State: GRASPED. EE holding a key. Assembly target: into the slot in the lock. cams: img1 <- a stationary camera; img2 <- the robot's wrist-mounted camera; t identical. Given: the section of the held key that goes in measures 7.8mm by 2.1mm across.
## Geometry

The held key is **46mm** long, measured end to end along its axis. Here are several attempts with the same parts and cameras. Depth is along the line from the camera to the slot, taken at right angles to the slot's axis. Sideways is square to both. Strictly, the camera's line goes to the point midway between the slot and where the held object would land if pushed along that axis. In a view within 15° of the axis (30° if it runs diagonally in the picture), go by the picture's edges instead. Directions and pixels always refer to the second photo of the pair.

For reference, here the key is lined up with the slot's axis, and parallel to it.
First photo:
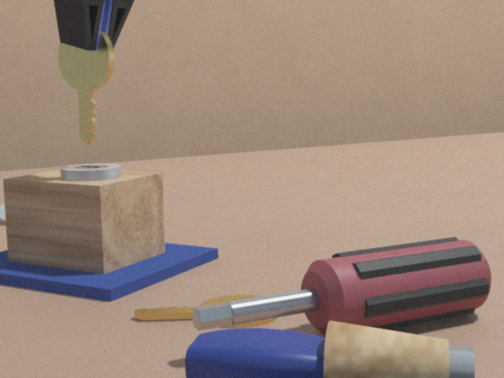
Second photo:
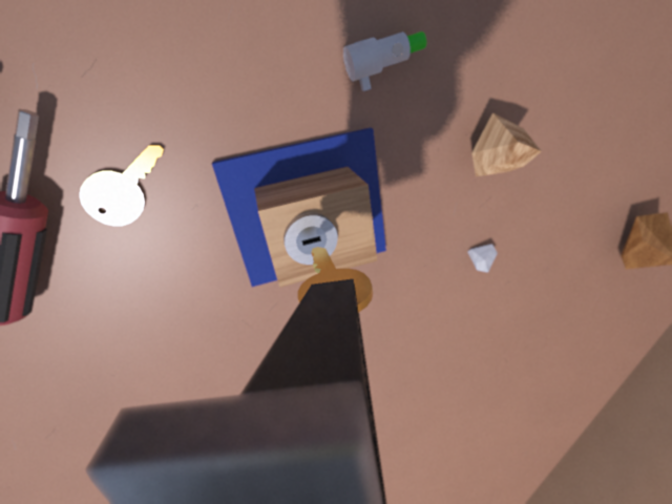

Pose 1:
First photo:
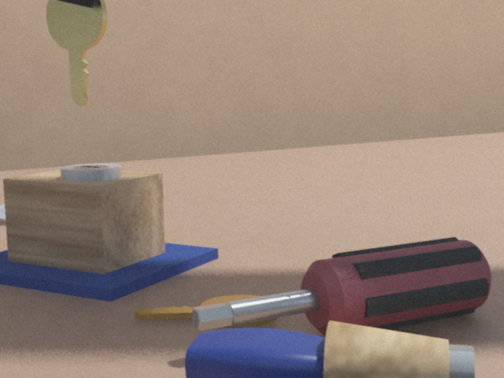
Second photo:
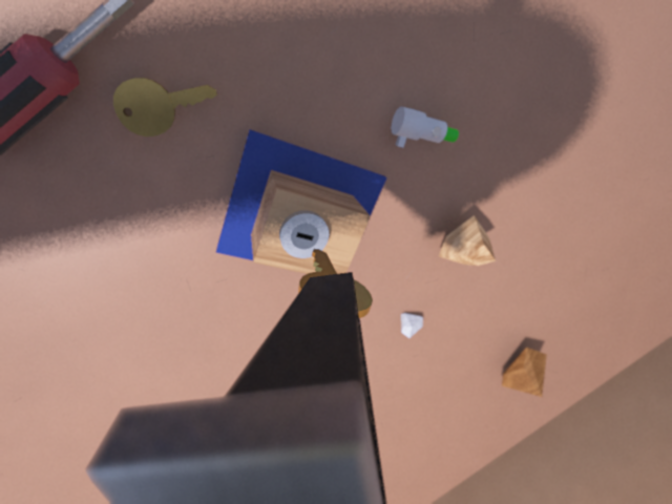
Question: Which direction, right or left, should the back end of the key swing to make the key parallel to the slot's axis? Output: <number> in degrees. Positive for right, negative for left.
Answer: -1
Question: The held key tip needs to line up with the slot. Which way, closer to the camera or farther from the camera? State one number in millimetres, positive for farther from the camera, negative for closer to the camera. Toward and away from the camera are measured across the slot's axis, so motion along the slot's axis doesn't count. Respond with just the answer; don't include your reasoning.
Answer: 3.9
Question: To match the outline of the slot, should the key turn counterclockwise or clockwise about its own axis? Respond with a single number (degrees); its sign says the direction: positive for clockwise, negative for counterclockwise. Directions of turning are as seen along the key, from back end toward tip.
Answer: 7
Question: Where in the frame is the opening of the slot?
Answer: (305, 236)
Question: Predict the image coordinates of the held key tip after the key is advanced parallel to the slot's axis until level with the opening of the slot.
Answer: (306, 228)
